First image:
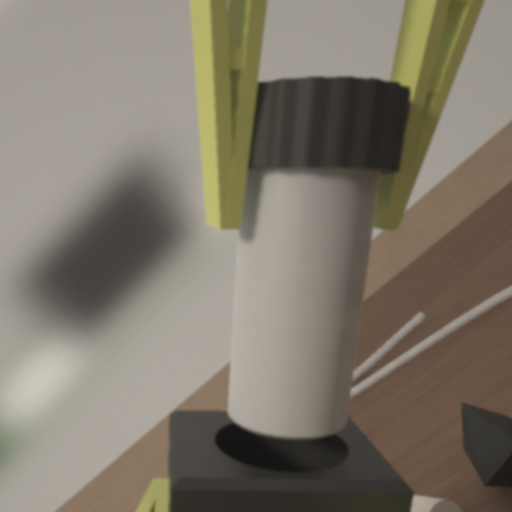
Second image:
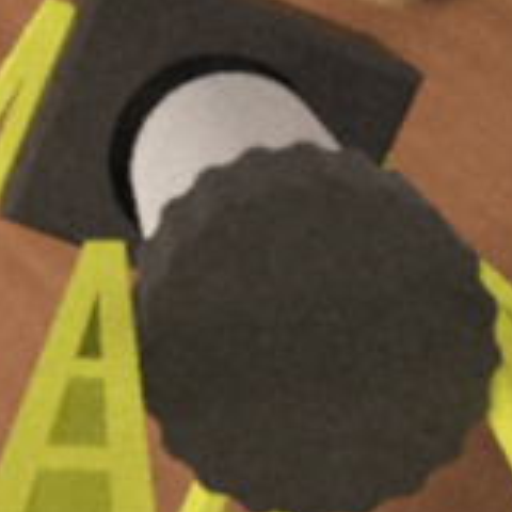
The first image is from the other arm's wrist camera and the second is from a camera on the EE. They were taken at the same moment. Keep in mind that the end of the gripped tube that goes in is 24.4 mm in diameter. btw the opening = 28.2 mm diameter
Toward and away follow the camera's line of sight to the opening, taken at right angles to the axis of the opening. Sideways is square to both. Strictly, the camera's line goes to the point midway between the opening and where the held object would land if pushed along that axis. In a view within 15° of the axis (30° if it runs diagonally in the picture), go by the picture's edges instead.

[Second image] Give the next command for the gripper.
It's lined up and straight, so push it straight in.
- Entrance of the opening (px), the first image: [280, 442]
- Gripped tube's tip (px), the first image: [285, 418]
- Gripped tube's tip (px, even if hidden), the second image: [229, 166]
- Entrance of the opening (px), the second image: [216, 159]
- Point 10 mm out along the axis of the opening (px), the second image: [225, 180]
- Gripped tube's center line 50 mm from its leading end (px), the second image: [298, 310]
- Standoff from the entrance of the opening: 5.1 mm
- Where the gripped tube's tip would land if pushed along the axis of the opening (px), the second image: [224, 156]
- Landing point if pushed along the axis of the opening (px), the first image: [283, 440]
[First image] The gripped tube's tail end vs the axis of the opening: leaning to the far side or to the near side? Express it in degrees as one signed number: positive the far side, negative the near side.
0
